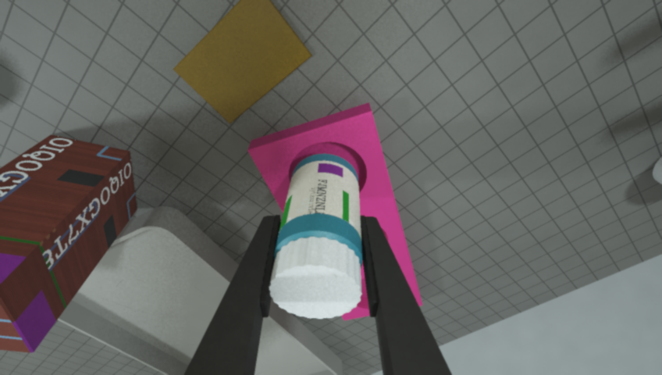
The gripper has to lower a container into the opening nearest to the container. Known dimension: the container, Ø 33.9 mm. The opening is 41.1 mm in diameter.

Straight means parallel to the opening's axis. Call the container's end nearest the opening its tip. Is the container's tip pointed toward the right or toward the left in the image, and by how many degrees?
Toward the right, 3°
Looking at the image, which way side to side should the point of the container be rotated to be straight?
Left
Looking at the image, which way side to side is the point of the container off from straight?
Right
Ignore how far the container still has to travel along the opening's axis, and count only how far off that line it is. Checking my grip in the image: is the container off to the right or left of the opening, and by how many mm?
Left, 1.5 mm
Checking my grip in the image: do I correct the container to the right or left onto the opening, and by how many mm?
Right, 1.5 mm
